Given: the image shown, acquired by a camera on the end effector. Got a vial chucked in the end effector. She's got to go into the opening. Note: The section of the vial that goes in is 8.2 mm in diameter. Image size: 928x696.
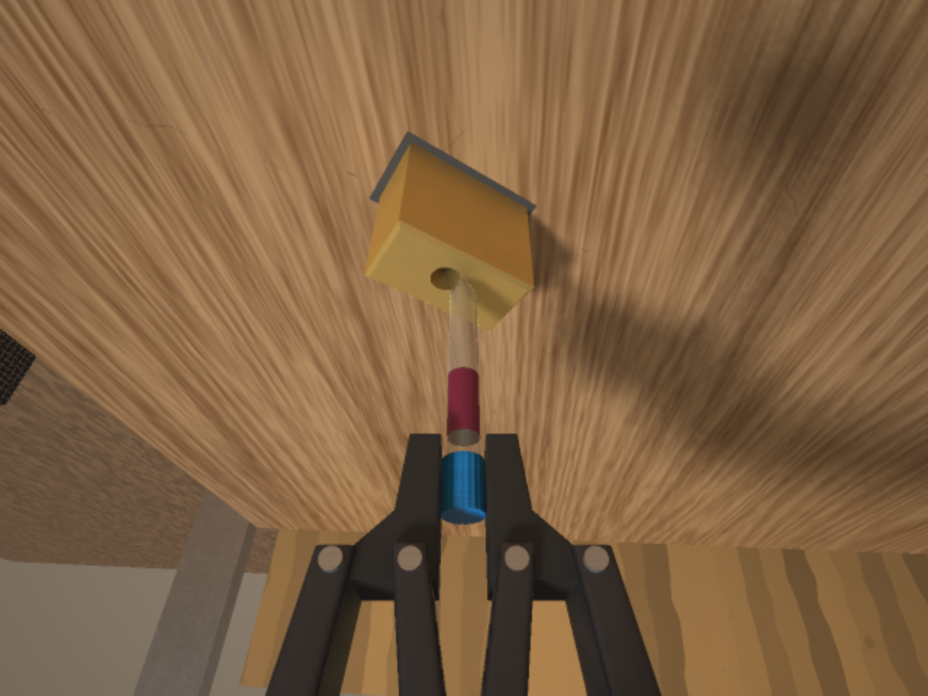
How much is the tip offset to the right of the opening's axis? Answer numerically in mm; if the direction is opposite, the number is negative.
6
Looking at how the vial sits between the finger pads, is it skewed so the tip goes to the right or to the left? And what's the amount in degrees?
0 degrees
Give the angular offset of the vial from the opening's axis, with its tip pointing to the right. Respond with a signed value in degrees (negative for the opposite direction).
-1
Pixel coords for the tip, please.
(463, 280)
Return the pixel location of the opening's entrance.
(445, 279)
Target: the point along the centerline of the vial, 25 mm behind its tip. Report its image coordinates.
(463, 340)
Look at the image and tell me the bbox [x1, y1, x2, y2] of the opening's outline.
[430, 267, 461, 290]
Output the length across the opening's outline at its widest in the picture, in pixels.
31
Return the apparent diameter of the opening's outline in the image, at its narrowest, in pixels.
23
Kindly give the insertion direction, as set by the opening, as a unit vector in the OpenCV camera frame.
[0.02, -0.79, 0.62]
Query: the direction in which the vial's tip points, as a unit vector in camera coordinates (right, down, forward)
[0.00, -0.79, 0.62]
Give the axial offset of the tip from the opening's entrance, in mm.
0
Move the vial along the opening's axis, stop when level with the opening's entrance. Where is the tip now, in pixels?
(463, 279)
